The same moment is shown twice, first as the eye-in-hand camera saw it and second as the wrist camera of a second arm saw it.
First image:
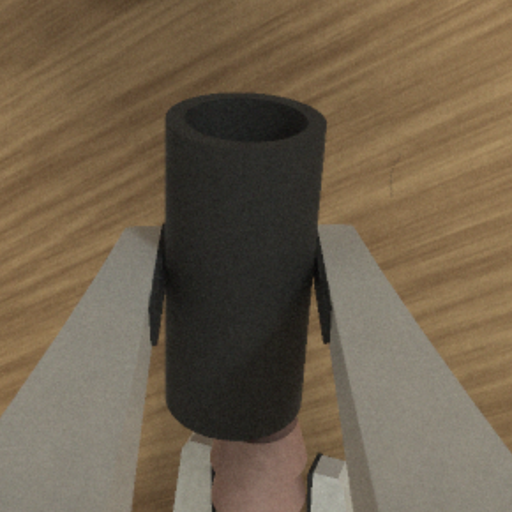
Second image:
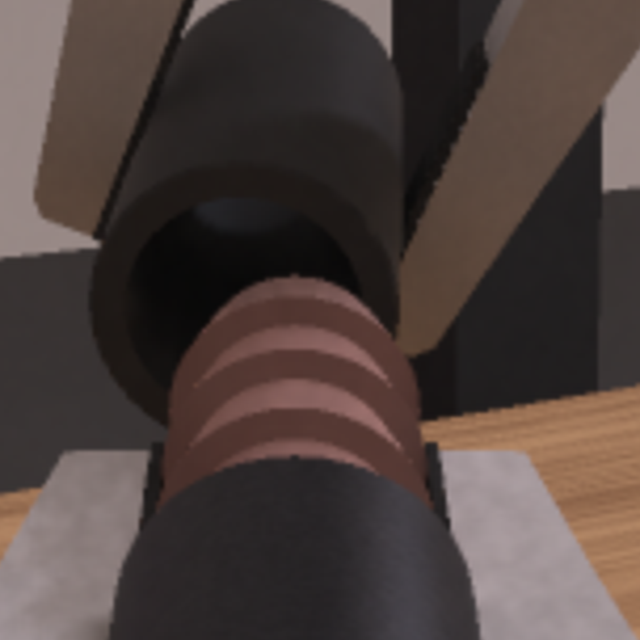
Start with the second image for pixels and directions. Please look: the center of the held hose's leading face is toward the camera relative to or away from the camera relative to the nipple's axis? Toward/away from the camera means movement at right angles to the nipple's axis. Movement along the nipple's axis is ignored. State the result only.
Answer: Toward

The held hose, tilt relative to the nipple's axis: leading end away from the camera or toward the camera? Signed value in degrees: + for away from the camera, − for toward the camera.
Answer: 0

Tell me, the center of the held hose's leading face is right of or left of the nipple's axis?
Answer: Left

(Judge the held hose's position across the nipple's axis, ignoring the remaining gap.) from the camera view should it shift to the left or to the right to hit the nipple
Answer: to the right

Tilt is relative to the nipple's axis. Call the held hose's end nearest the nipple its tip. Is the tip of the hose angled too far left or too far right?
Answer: Too far left

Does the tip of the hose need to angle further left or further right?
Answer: Further right
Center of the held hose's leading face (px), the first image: (233, 396)
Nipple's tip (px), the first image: (258, 418)
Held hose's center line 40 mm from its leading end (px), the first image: (245, 139)
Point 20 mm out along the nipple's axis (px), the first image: (258, 302)
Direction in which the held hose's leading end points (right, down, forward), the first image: [-0.04, 0.88, 0.48]
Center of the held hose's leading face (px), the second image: (243, 311)
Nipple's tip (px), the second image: (294, 363)
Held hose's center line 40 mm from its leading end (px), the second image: (279, 120)
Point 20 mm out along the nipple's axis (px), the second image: (294, 246)
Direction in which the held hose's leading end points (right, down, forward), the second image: [-0.05, 0.45, -0.89]
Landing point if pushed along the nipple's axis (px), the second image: (242, 338)
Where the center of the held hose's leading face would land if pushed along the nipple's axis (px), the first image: (233, 419)
